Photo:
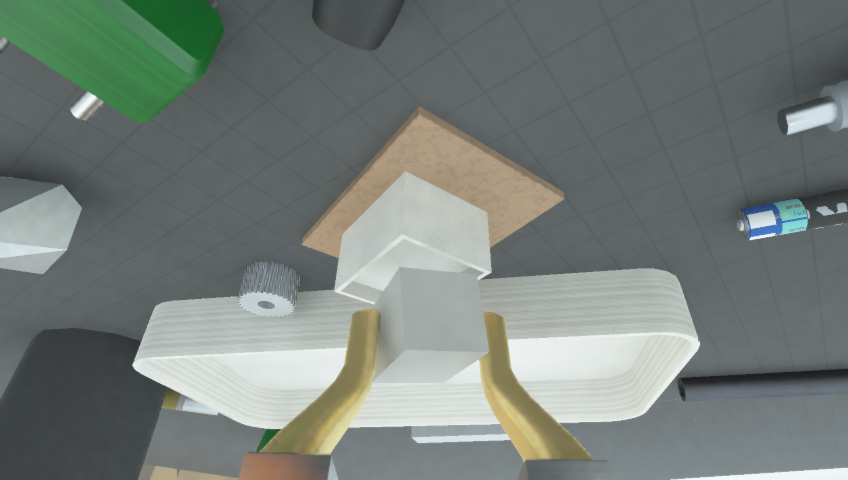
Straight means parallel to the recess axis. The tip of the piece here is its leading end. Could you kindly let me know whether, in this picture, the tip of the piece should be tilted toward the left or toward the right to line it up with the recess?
The tip should be tilted toward the right.
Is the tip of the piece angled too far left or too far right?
Too far left
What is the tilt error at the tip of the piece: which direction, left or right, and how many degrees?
Left, 6.2°
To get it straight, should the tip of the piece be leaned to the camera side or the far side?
Lean it 4.2° to the far side.
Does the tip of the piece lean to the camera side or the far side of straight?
It leans to the camera side, by 4.2°.
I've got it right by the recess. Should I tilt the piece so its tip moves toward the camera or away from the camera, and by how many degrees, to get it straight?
Tip away from the camera, 4.2°
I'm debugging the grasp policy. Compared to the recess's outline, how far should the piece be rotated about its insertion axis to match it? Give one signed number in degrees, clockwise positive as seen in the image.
15.2°
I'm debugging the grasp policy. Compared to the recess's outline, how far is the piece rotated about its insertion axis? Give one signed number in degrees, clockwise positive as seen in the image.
-15.2°
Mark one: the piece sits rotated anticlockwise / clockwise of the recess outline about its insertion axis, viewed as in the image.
anticlockwise
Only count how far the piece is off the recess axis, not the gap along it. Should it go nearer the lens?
No
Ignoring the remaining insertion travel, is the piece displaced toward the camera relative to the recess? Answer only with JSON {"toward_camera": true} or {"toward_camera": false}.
{"toward_camera": true}
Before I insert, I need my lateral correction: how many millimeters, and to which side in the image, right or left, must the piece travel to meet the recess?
3 mm, left
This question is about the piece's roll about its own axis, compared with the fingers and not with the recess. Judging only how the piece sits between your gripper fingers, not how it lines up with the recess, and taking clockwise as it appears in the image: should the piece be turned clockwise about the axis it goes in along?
No
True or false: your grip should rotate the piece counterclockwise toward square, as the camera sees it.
True
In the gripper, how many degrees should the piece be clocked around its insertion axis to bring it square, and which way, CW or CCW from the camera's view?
19.4° CCW
